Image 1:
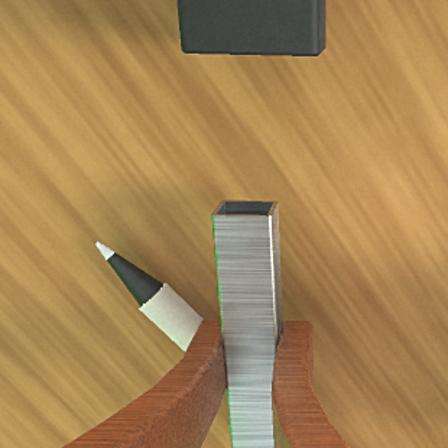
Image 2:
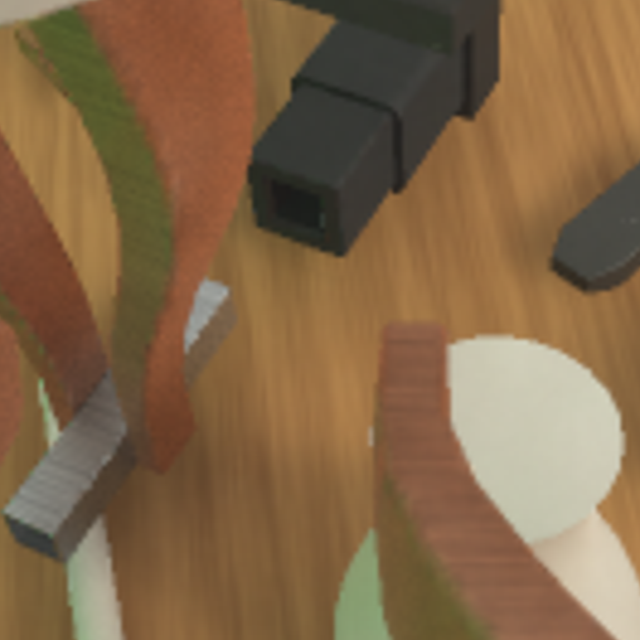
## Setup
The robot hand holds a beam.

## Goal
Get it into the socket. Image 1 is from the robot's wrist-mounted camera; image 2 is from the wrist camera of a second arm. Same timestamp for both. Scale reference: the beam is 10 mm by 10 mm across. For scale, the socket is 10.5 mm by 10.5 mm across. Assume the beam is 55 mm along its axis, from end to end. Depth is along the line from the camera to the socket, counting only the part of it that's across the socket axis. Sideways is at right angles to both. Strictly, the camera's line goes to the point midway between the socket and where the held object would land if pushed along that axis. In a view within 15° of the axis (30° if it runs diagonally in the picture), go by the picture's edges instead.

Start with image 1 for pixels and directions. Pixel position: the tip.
[245, 207]

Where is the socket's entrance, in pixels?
[259, 51]

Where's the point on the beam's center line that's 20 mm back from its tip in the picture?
[252, 315]

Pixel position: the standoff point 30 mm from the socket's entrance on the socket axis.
[268, 240]

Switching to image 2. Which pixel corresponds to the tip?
[210, 296]

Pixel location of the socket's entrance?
[294, 209]

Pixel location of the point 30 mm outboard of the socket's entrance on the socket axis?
[211, 324]

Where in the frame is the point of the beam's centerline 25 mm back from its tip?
[134, 400]

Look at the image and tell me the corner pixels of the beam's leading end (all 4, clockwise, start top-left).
[181, 269], [231, 288], [237, 323], [190, 304]

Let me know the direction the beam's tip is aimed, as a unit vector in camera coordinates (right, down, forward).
[0.43, -0.74, 0.52]

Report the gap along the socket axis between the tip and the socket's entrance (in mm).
24.4

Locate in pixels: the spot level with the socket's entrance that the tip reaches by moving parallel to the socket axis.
[277, 204]

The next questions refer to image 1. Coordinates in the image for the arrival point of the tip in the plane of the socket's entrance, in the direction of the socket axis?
[236, 51]

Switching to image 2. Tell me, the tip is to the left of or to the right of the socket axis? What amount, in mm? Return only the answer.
3.0 mm left

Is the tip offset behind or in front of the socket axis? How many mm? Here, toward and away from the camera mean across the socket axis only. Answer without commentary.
2.0 mm behind
